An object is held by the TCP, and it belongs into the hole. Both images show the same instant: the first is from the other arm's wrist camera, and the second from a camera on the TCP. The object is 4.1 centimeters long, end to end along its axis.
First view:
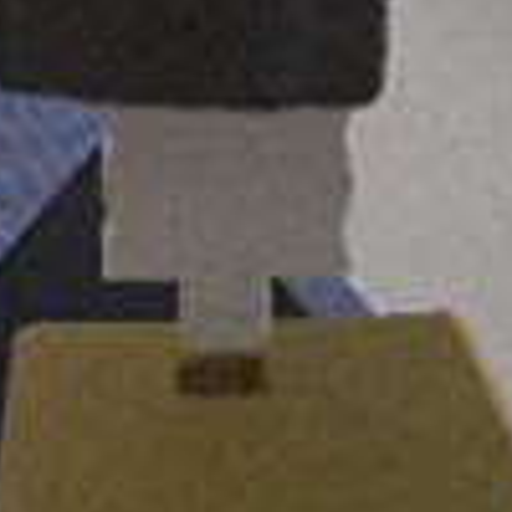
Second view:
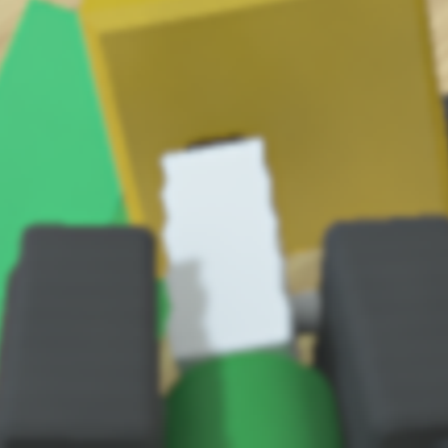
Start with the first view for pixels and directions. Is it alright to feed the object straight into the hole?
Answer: Yes. It's lined up and straight, so guide it straight in.
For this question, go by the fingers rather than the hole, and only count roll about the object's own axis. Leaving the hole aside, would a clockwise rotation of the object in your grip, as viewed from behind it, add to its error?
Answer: No
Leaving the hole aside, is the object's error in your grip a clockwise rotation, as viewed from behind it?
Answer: No
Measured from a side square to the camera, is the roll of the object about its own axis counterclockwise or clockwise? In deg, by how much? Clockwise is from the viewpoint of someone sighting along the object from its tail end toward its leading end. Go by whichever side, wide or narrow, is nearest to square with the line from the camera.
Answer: Can't tell exactly from this view: probably between 4.0 deg clockwise and 24.0 deg counterclockwise. A closer look or another angle would help.
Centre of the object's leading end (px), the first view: [222, 329]
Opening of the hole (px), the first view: [222, 375]
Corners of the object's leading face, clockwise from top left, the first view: [177, 313], [261, 310], [269, 345], [181, 348]
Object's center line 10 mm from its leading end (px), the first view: [224, 156]
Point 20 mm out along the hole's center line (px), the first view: [225, 25]
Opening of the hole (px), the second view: [221, 163]
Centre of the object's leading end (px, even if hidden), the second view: [223, 182]
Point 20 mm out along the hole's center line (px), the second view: [238, 320]
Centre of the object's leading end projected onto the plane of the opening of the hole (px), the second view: [221, 163]
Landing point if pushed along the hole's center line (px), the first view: [222, 374]
